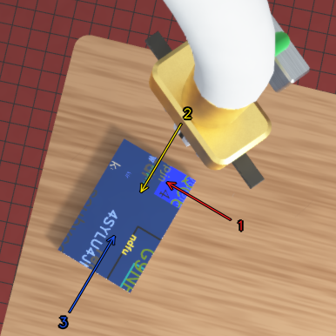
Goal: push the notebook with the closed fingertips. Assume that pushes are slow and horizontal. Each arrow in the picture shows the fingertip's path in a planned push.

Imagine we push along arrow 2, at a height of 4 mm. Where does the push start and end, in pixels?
From (181, 124) to (141, 191)

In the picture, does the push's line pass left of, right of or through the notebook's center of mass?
Through it

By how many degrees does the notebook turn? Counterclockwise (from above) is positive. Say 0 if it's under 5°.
0
